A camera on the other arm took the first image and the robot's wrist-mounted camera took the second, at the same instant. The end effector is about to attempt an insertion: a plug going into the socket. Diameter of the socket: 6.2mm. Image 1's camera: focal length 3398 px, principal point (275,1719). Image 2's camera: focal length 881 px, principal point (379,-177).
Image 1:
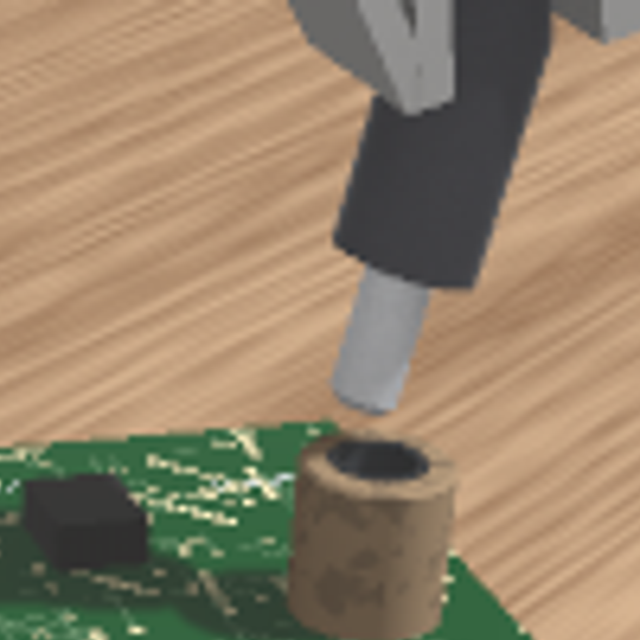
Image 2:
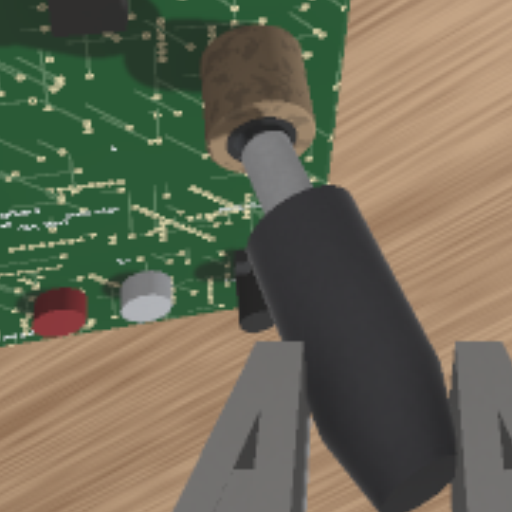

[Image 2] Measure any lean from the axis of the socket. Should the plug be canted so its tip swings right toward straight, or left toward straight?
Right
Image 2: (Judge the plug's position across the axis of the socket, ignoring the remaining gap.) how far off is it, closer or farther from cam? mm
closer, 3.5 mm
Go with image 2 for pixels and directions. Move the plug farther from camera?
Yes
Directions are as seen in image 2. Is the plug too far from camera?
No
